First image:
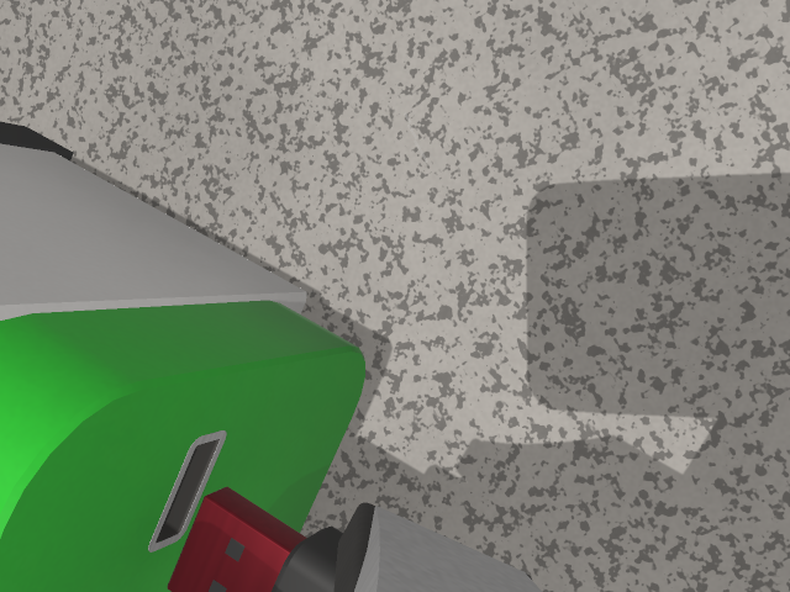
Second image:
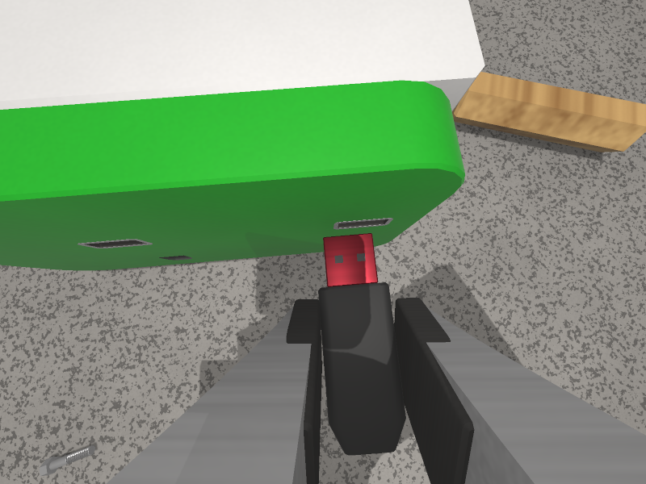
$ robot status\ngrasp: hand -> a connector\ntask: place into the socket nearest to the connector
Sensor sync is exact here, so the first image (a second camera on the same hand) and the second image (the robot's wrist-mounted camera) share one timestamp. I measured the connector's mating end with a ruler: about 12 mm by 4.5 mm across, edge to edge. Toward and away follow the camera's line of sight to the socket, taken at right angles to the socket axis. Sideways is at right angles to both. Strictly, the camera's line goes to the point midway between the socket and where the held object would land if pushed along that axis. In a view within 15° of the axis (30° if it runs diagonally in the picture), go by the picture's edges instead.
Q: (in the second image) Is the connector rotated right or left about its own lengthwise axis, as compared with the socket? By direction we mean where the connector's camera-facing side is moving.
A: left

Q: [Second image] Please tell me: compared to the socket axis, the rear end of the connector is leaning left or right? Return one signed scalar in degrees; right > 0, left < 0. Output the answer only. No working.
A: 0

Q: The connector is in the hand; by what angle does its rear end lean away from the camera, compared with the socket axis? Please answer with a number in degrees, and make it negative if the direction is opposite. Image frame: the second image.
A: 1

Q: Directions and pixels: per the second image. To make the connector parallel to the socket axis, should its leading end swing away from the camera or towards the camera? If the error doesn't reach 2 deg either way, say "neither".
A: neither

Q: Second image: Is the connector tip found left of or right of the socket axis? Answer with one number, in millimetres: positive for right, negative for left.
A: -4.2

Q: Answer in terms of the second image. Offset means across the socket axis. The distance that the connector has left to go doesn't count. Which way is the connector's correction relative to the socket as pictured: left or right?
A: Right
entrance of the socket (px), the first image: [187, 490]
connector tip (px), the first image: [196, 536]
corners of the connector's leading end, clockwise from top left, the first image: [203, 494], [227, 484], [188, 575], [164, 588]
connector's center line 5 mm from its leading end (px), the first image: [232, 560]
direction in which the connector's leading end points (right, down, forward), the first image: [-0.84, -0.45, 0.31]
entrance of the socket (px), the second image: [362, 223]
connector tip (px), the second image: [347, 236]
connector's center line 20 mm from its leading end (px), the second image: [355, 319]
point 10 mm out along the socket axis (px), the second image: [367, 263]
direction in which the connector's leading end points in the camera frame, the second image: [-0.08, -0.98, 0.18]
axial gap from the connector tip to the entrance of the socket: 2.9 mm
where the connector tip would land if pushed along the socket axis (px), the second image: [345, 225]
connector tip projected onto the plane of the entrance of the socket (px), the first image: [175, 522]
